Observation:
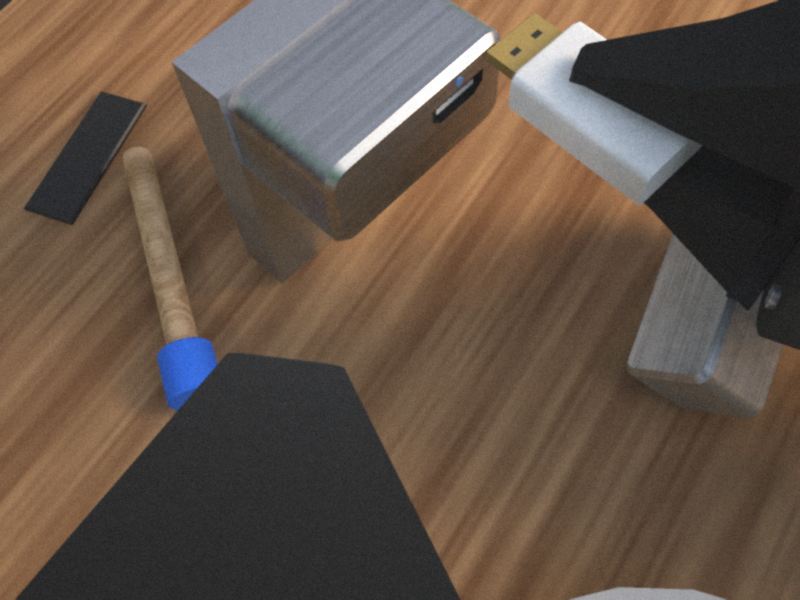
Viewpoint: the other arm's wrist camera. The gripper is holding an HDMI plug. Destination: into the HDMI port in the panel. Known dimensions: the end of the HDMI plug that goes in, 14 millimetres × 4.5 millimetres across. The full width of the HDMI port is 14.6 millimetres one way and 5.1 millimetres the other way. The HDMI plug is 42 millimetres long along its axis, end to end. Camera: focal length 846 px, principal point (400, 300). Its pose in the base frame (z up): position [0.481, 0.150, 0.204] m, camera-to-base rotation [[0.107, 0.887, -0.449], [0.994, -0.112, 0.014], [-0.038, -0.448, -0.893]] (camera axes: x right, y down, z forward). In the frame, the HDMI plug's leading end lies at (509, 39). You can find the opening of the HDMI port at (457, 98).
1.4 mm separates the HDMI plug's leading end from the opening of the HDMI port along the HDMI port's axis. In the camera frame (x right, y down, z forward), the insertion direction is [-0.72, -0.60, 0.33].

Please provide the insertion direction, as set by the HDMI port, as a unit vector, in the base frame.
[-0.76, -0.65, 0.00]

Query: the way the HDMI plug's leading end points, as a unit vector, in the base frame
[-0.79, -0.62, 0.02]

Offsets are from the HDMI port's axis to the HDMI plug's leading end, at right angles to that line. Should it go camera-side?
Yes.

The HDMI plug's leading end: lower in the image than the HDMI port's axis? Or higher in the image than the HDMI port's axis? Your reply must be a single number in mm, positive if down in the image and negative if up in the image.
-15.3

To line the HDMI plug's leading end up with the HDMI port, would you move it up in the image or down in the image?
Down

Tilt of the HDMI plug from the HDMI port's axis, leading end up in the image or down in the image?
Up

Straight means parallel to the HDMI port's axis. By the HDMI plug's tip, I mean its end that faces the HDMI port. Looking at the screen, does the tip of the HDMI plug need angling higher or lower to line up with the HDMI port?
Lower

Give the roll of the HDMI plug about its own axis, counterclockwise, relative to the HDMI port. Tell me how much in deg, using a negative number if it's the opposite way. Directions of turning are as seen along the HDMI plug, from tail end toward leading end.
1
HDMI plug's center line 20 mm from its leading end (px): (585, 94)
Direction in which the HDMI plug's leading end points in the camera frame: [-0.70, -0.64, 0.33]
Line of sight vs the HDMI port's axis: 65 degrees
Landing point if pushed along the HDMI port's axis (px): (503, 35)
